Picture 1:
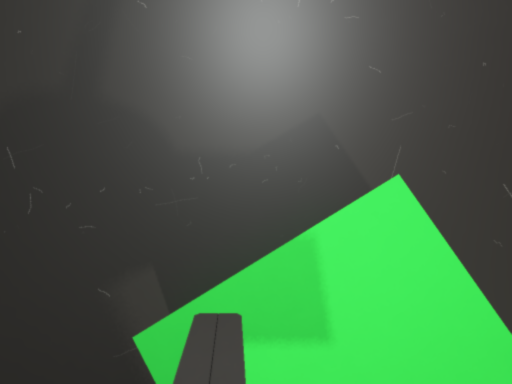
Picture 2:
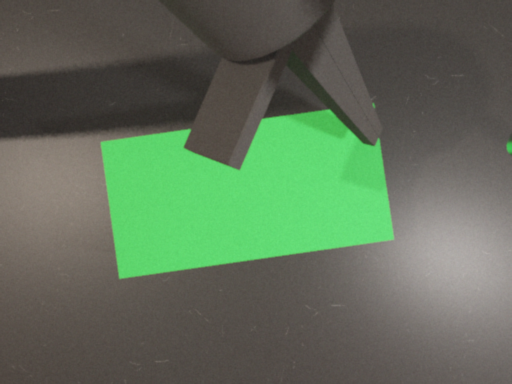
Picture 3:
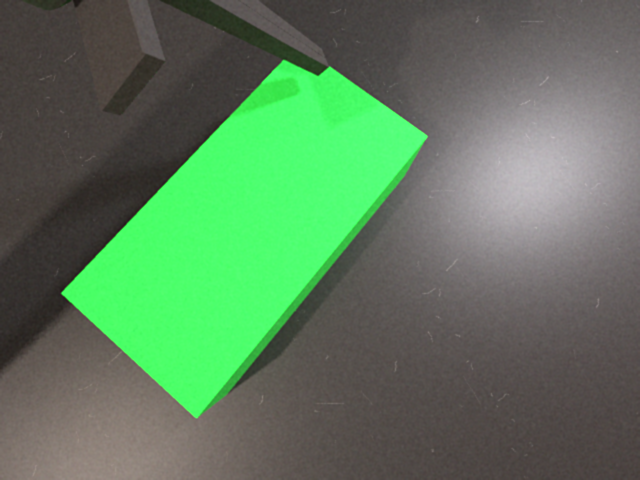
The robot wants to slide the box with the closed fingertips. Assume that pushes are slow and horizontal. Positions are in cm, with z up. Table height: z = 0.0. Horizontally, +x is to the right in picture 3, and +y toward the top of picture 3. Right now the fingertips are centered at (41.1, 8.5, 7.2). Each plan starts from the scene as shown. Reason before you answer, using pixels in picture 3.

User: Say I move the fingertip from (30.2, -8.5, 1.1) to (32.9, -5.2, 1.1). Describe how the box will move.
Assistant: Center of mass: (261, 224)
Path: (143, 372) to (190, 318)
The line of the push goes through the center of mass.
That leaves almost no lever to turn it.
Answer: It slides along with almost no turn.

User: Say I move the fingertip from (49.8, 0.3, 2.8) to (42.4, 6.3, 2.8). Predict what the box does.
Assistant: Center of mass: (261, 224)
Path: (460, 227) to (341, 138)
Looking along the push, its line passes 7.7 cm right of the center of mass.
Pushing on the right turns it counterclockwise.
Answer: It slides, and turns counterclockwise by about 30° (seen from above).

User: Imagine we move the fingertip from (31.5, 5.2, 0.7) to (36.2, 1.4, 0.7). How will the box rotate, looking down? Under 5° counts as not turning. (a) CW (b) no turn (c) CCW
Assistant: Center of mass: (261, 224)
Path: (184, 166) to (248, 218)
The line of the push goes through the center of mass.
That leaves almost no lever to turn it.
Answer: b

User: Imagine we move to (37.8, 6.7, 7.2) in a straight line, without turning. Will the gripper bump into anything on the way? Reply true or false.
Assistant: Path of the gripper's tip: (321, 63) to (260, 92)
Height above the table: 7.2 cm to 7.2 cm
Nothing is in the way.
Answer: false

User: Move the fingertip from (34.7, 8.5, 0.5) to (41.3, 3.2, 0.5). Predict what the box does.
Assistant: Center of mass: (261, 224)
Path: (232, 124) to (323, 195)
Looking along the push, its line passes 4.6 cm left of the center of mass.
Pushing on the left turns it clockwise.
Answer: It slides, and turns clockwise by about 30° (seen from above).

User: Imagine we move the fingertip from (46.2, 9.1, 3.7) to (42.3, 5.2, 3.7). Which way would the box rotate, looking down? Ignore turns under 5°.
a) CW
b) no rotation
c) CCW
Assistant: Center of mass: (261, 224)
Path: (399, 92) to (340, 147)
The line of the push goes through the center of mass.
That leaves almost no lever to turn it.
Answer: b
